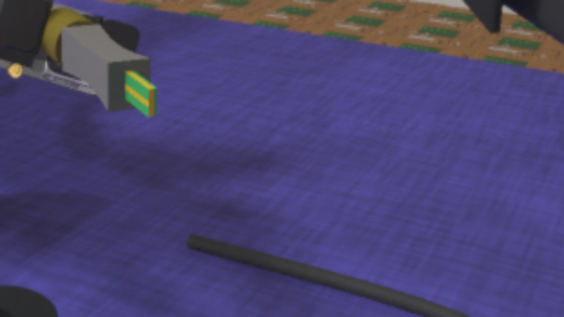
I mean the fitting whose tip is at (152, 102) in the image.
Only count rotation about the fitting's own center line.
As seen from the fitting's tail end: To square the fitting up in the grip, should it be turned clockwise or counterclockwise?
Counterclockwise
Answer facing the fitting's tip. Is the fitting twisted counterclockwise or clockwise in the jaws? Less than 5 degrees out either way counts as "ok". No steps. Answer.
Counterclockwise
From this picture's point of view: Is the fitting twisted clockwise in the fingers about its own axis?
No
